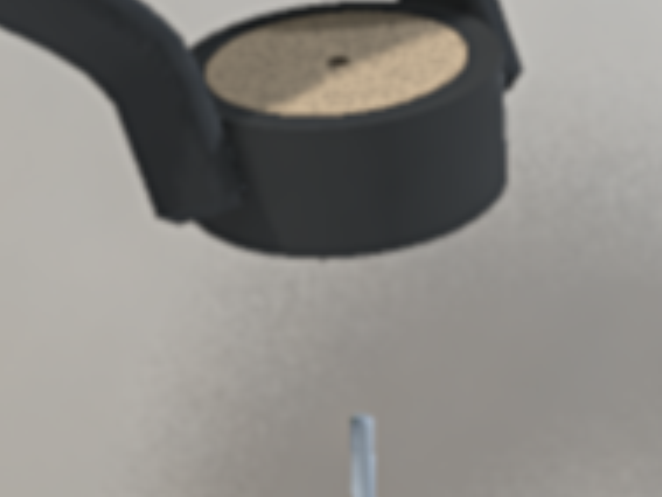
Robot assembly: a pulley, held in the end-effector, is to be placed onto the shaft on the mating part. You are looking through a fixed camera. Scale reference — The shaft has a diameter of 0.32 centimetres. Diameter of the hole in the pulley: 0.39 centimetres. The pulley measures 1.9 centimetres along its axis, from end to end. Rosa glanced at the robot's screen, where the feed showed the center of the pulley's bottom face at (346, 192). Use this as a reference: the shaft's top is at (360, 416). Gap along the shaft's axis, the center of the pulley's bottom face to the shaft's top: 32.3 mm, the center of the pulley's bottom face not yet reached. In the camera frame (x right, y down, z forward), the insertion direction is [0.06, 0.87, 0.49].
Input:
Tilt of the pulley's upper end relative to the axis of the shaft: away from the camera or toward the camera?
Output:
toward

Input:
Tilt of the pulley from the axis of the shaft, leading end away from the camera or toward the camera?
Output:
away

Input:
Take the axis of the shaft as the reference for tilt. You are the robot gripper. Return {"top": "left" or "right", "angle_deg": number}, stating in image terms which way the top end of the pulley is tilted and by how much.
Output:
{"top": "left", "angle_deg": 2}

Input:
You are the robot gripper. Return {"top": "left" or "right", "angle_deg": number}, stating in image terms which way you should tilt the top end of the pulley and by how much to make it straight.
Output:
{"top": "right", "angle_deg": 2}
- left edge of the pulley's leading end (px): (185, 205)
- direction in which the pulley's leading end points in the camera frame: [0.09, 0.81, 0.58]
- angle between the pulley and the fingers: 26°
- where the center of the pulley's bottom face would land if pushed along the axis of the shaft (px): (355, 414)
